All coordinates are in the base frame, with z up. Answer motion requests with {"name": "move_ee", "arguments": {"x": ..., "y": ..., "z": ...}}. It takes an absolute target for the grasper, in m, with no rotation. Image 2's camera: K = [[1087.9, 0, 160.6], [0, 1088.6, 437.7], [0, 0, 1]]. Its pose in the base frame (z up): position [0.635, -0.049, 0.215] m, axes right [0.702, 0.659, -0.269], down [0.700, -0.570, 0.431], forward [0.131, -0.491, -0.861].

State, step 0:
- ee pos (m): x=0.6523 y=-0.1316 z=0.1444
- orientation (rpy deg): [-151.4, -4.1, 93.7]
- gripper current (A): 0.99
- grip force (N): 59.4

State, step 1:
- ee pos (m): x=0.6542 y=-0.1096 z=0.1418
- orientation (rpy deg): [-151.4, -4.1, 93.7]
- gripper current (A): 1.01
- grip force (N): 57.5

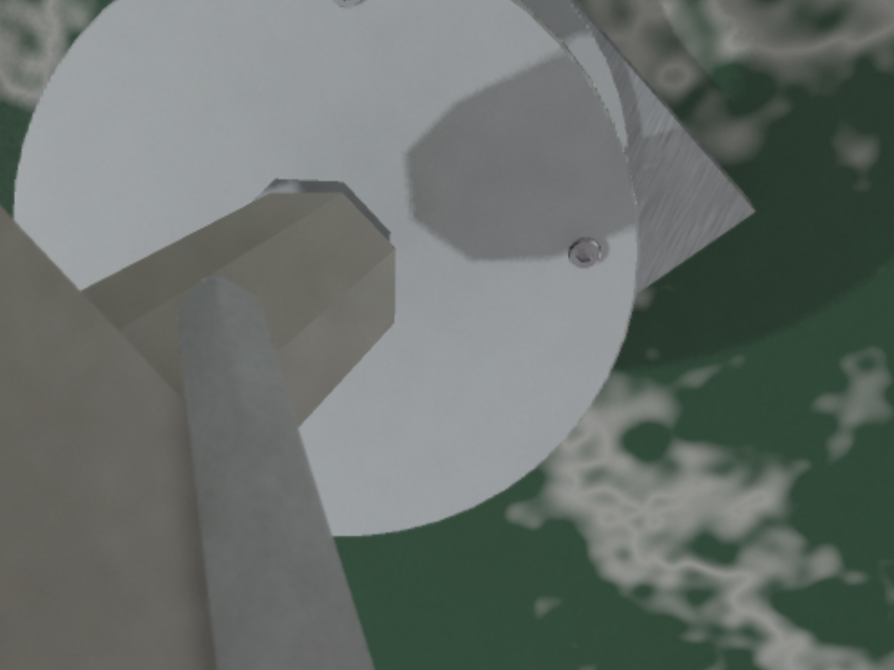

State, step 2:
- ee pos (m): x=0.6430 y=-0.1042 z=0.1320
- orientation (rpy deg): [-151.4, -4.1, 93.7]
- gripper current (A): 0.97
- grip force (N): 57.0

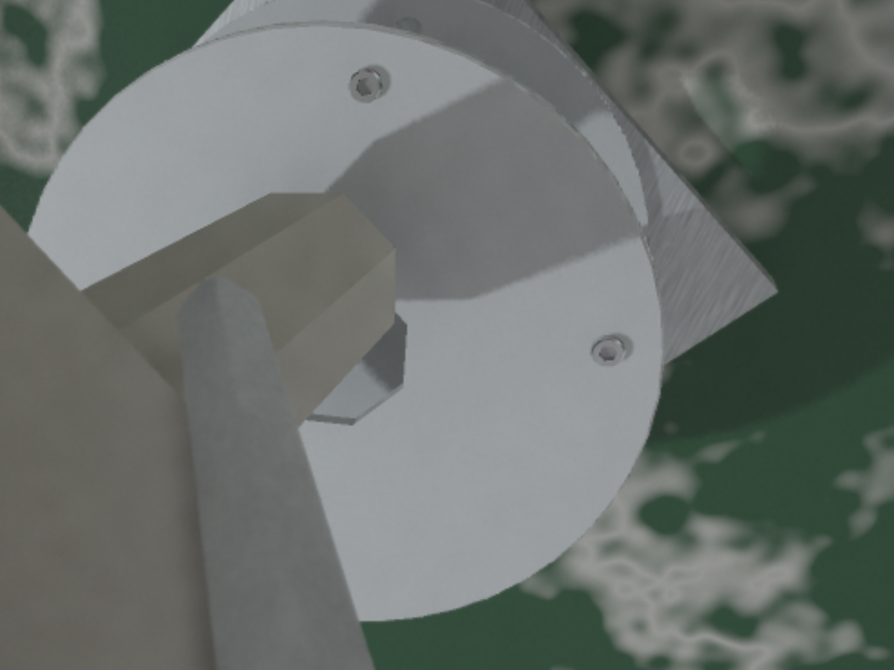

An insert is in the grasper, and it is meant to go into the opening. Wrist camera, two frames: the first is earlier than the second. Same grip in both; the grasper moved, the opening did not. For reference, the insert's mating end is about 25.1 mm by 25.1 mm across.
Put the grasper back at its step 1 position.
{"name": "move_ee", "arguments": {"x": 0.6542, "y": -0.1096, "z": 0.1418}}

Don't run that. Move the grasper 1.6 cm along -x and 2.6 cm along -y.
{"name": "move_ee", "arguments": {"x": 0.6270, "y": -0.1302, "z": 0.1320}}
